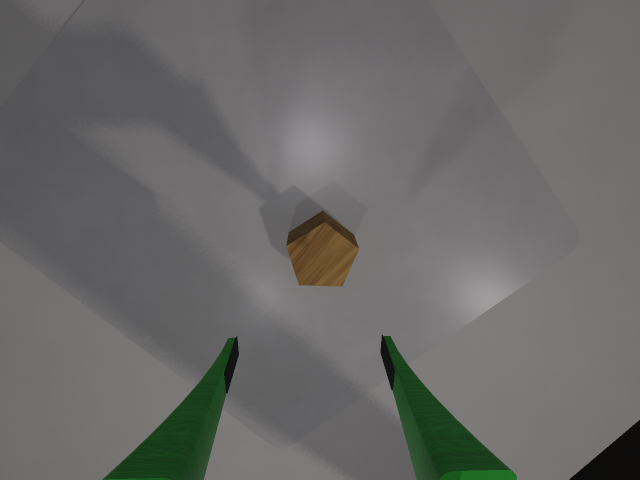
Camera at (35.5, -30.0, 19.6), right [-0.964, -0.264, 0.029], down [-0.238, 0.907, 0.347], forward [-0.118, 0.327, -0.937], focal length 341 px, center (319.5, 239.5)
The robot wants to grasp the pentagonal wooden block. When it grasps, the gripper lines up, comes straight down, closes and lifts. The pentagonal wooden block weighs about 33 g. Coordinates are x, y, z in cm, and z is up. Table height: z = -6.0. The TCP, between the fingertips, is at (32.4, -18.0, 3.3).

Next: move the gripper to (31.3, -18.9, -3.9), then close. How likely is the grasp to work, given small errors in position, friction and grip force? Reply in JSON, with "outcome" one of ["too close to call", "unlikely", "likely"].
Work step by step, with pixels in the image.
Open fingertips: (272, 278) and (378, 277)
Their height above the table: 2.1 cm
Way in: clear.
The fingers overlap it by 0.9 cm from their tips.
Width at the pads: 3.6 cm
Once gripped, the pads press on it about 20° from head-on.
Weight: about 33 g
Center of mass: (321, 250), 2.0 cm horizontally from the middle of where it's gripped
The pads can hold that.
Answer: {"outcome": "likely"}

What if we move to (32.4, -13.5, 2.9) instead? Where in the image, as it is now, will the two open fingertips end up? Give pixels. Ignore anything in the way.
(226, 398) and (357, 396)

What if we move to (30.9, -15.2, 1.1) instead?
(259, 362) and (381, 360)

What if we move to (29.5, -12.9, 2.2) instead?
(270, 405) and (393, 403)

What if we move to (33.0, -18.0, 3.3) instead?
(227, 343) and (371, 341)
